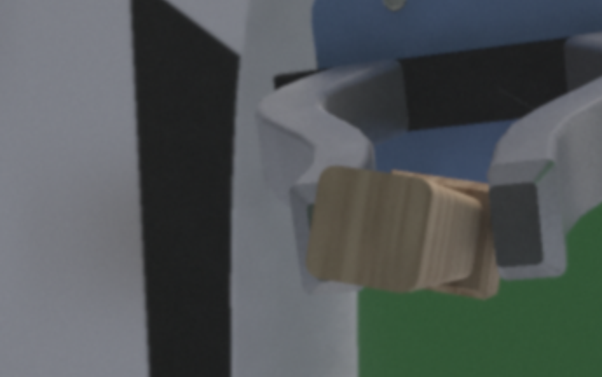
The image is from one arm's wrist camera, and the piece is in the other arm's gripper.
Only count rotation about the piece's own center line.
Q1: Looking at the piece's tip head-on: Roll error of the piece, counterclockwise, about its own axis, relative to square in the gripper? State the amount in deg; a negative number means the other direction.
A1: -14.1
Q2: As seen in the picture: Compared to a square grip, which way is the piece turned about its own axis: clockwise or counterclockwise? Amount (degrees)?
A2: Clockwise, 14.1 degrees
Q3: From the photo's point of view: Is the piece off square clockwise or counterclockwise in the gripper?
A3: Clockwise
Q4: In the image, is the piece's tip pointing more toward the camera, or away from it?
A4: Toward
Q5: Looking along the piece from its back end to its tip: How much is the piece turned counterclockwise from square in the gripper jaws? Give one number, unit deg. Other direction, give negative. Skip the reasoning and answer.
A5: +14.1
